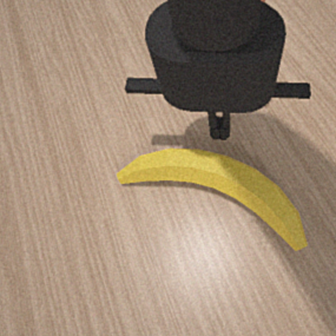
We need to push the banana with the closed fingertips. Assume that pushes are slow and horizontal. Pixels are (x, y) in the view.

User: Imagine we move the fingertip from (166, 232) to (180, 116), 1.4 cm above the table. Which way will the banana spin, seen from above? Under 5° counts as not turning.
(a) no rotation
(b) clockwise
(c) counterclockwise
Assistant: b
